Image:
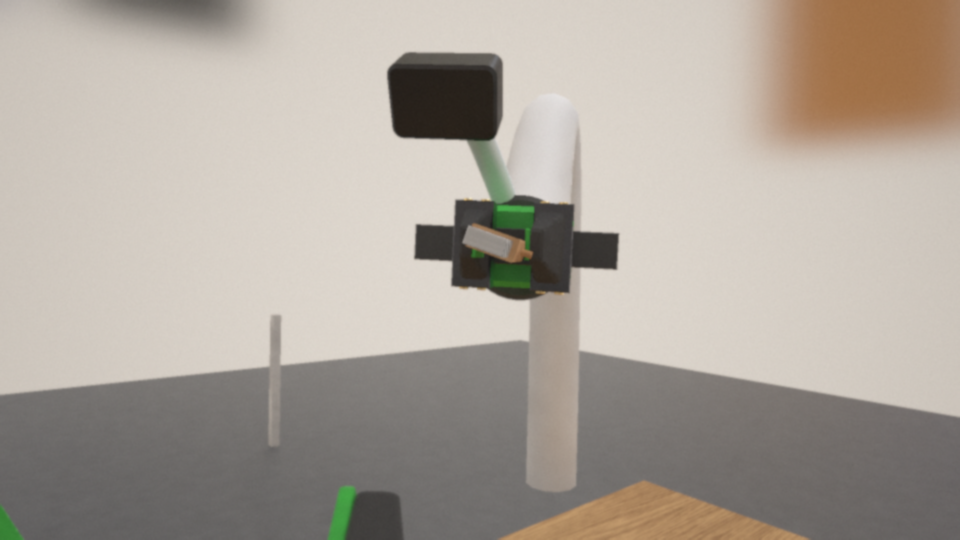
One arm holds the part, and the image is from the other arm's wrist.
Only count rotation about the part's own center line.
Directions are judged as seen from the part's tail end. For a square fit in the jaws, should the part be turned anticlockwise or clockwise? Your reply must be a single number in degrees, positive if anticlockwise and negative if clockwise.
-17
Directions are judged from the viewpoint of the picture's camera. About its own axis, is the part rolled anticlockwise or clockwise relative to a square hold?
Clockwise
